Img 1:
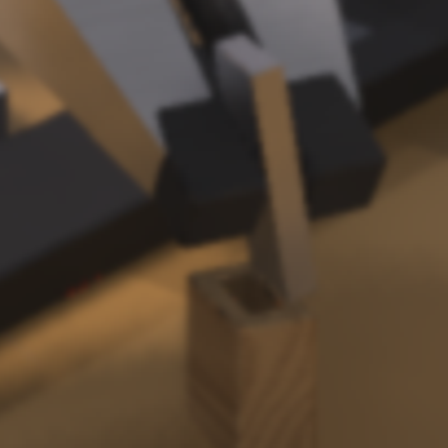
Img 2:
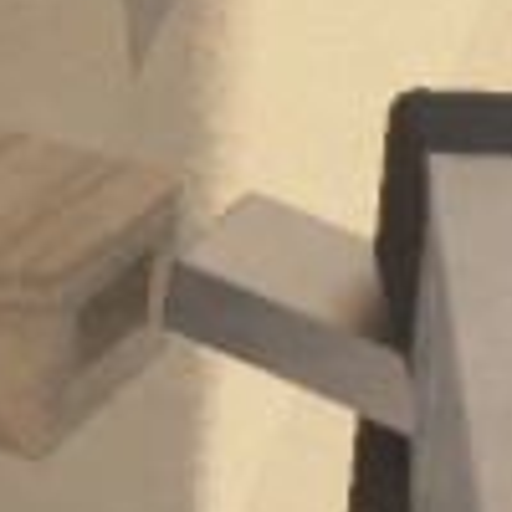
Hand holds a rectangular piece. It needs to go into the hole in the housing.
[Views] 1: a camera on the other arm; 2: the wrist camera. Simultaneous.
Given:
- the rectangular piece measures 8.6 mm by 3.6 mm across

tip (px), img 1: (284, 281)
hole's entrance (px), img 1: (250, 292)
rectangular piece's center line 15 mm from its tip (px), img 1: (264, 158)
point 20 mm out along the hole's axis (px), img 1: (249, 121)
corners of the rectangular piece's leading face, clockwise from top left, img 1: (251, 270), (279, 258), (318, 292), (288, 304)
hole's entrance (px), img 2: (117, 315)
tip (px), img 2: (201, 254)
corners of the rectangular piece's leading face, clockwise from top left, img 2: (172, 256), (246, 186), (229, 251), (155, 324)
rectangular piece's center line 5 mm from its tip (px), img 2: (301, 296)
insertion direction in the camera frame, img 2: [-0.88, -0.19, 0.43]
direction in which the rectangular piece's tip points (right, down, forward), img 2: [-0.86, -0.34, 0.38]
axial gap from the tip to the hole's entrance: 2 mm
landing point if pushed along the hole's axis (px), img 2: (152, 240)
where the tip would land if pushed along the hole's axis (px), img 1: (284, 302)
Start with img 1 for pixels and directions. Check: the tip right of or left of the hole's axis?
right
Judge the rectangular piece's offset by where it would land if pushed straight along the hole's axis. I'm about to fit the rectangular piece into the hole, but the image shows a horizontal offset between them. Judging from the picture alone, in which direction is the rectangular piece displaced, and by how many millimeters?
Right, 4 mm.
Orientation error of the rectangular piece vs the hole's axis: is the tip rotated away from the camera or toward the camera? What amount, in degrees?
away, 4°
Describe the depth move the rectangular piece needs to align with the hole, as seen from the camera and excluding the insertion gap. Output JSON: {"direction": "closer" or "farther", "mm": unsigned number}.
{"direction": "farther", "mm": 2}
